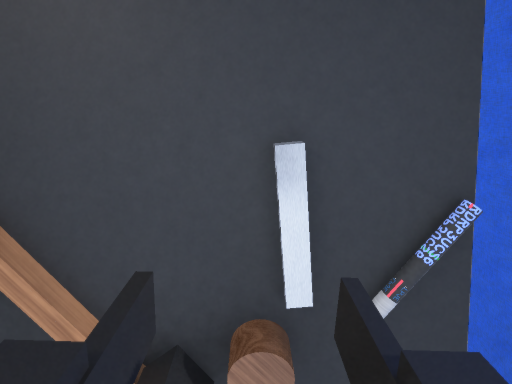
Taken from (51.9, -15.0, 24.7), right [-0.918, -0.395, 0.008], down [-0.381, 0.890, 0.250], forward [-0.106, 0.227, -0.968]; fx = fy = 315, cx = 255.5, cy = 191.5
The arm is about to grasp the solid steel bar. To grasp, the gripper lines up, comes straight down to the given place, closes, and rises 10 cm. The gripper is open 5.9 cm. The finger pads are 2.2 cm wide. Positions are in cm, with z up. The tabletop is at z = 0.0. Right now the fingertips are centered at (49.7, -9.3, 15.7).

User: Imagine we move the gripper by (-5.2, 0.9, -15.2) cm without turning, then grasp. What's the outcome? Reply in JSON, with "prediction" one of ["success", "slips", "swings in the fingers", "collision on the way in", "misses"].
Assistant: {"prediction": "success"}

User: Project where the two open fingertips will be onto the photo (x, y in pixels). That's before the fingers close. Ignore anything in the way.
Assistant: (268, 223) and (340, 225)

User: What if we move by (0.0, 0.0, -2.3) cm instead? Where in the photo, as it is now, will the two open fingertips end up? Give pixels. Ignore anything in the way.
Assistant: (173, 266) and (322, 270)

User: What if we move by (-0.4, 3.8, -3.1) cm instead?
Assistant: (157, 333) and (288, 336)

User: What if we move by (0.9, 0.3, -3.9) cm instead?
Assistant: (161, 249) and (294, 253)
